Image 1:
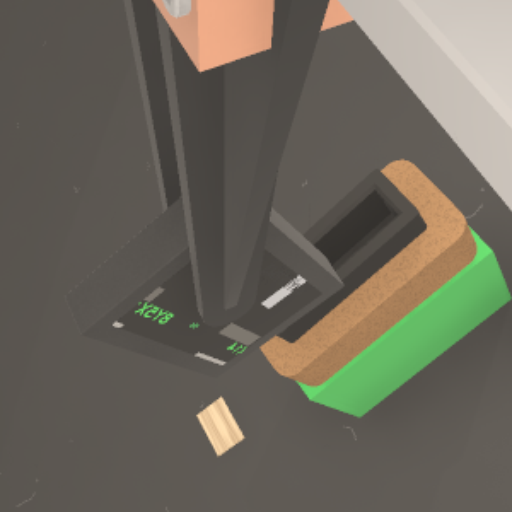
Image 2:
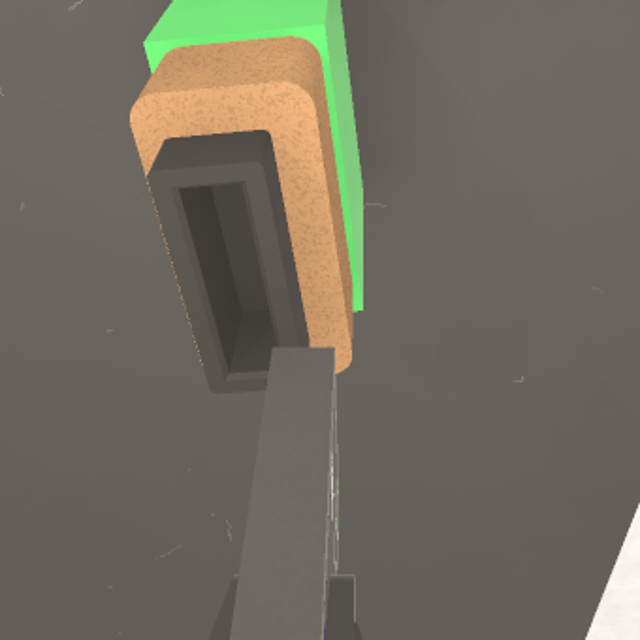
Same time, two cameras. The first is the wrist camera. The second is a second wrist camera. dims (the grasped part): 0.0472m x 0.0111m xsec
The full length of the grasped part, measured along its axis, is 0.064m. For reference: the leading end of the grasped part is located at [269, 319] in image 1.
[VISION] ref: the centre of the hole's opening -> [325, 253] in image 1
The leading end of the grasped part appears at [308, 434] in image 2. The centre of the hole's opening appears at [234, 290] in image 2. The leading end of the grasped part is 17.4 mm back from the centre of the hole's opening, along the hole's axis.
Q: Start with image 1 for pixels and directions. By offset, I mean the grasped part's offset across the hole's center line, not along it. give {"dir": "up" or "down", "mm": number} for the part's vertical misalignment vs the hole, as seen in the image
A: {"dir": "down", "mm": 24.0}
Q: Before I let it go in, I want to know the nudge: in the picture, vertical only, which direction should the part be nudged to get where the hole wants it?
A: Up
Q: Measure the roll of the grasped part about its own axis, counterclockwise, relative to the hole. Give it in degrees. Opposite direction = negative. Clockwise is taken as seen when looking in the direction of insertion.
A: -5.8
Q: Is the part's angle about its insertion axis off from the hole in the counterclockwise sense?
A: No.
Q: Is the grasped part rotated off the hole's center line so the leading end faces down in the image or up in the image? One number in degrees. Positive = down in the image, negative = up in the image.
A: 0.0
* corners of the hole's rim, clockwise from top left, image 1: [260, 291], [374, 188], [397, 213], [279, 316]
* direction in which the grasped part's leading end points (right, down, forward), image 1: [0.49, 0.16, 0.86]
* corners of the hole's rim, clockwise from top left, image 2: [177, 191], [240, 186], [282, 373], [228, 377]
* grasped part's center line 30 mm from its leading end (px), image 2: [297, 584]
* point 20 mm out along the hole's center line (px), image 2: [217, 362]
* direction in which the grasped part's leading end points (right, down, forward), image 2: [0.00, -0.53, 0.85]
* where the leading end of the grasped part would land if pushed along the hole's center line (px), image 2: [313, 369]
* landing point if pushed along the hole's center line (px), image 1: [292, 331]
